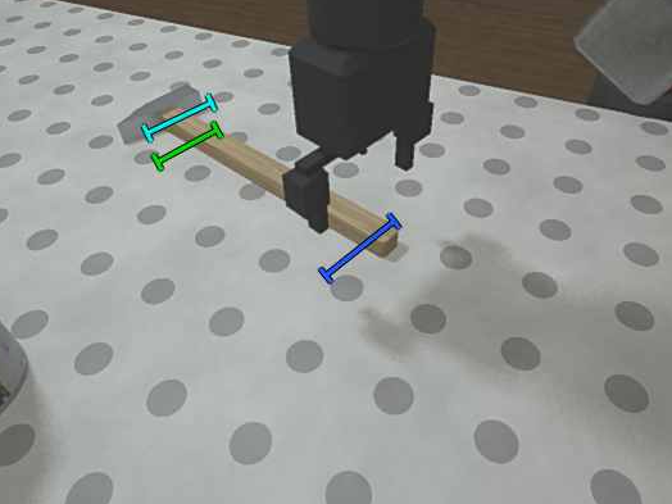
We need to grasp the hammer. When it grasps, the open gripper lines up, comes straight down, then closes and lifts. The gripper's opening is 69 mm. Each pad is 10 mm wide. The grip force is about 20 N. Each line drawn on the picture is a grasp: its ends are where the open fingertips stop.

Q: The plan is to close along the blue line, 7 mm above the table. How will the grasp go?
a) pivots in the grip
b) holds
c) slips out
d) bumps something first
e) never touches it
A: a
